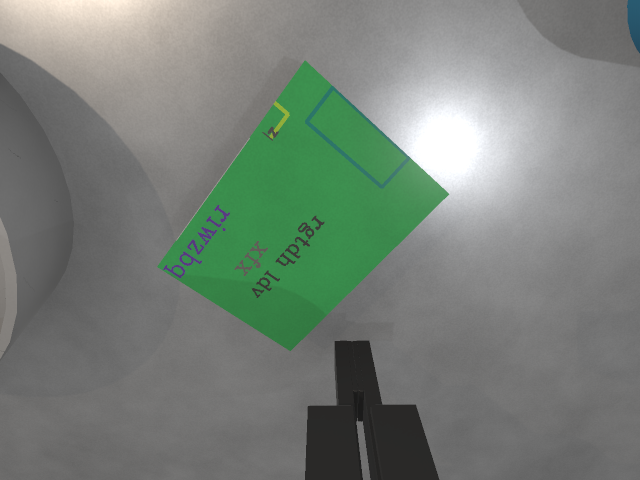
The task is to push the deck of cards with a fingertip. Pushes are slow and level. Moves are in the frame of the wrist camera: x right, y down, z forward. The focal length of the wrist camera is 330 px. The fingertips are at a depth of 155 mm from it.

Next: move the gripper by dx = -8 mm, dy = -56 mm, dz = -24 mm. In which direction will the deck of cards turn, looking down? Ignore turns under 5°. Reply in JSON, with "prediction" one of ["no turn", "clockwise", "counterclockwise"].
{"prediction": "counterclockwise"}

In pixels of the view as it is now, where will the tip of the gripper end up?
(337, 235)

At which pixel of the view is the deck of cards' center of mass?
(297, 223)

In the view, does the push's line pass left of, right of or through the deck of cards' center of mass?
Right of it
